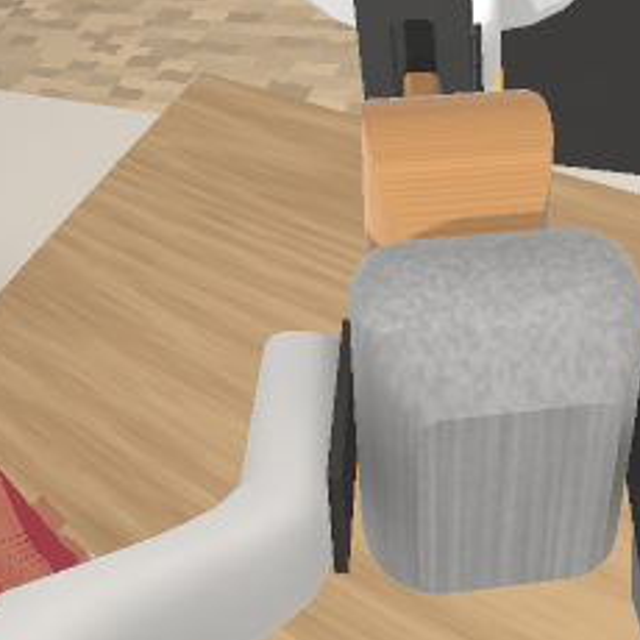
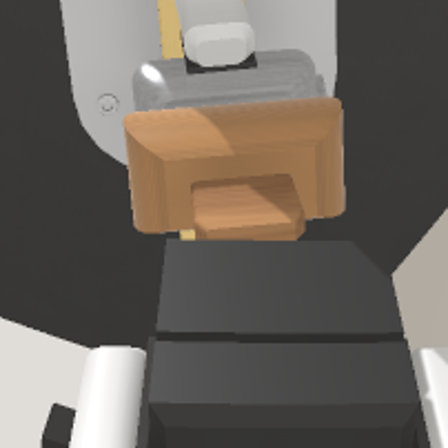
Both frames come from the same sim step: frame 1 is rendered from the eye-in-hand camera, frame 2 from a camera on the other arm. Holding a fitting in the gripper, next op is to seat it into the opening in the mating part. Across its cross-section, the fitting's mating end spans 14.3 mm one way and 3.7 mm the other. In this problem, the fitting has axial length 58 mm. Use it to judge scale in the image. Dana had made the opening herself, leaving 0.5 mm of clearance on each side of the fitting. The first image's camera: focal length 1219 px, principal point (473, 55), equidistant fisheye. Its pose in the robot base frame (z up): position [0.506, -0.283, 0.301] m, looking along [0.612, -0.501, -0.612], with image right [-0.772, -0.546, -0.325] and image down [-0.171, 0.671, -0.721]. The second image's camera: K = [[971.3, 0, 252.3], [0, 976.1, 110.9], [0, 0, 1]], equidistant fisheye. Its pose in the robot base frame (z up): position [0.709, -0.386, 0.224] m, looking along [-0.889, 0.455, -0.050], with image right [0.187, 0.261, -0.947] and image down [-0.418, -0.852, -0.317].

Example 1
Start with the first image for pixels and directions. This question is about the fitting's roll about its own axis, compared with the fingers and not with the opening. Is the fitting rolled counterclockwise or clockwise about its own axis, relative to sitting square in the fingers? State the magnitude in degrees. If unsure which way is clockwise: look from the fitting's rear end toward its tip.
0 degrees
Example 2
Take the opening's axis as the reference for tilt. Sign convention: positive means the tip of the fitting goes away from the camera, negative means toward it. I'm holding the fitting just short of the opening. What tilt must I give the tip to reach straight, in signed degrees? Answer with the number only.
-5
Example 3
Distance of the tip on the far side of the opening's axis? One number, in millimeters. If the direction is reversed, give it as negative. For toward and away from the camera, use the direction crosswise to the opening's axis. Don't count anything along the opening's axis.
-2.4
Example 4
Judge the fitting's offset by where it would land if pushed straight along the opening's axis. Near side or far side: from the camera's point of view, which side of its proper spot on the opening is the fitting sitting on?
Near side
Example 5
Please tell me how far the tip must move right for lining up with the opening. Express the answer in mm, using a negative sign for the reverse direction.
-0.2
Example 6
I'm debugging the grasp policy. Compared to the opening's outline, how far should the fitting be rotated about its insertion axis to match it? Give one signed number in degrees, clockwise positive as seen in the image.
-4°
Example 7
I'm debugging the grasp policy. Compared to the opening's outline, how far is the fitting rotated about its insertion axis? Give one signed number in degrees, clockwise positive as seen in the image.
4°
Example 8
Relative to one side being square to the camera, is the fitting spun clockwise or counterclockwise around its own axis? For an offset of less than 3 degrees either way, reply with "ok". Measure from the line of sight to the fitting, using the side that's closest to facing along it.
Clockwise
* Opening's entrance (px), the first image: (417, 75)
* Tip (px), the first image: (417, 115)
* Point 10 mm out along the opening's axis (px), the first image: (416, 124)
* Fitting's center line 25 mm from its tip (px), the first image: (451, 249)
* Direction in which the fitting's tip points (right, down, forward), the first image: [-0.16, -0.47, 0.86]
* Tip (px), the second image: (252, 236)
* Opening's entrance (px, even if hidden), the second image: (273, 288)
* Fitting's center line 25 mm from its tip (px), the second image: (236, 166)
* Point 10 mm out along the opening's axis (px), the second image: (271, 240)
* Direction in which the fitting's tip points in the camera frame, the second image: [0.09, 0.30, -0.95]
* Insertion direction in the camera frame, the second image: [0.01, 0.44, -0.90]
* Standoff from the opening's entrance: 11.5 mm
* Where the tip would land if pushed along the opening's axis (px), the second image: (253, 290)
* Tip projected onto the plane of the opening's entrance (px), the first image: (419, 59)
